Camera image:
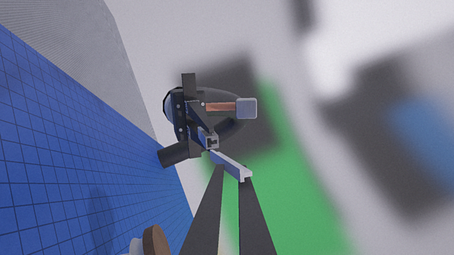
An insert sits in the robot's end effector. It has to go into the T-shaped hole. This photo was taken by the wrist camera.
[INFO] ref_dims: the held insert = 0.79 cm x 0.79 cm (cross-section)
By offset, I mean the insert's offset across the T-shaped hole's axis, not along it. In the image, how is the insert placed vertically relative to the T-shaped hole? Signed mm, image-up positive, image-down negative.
-3.3 mm
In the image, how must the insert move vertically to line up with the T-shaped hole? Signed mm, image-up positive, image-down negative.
+3.3 mm
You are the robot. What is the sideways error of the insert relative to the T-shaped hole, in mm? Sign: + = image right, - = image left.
-2.9 mm
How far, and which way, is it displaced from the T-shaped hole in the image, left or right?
2.9 mm left
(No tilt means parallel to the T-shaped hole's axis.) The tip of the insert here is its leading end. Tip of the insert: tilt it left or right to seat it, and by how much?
Right by 3.9°
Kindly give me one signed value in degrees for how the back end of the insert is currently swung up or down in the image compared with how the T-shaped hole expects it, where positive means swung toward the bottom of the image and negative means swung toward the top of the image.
-8.7°
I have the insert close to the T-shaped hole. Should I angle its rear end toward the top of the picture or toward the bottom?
Bottom
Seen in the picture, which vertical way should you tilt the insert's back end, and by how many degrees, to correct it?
Down, 8.7°
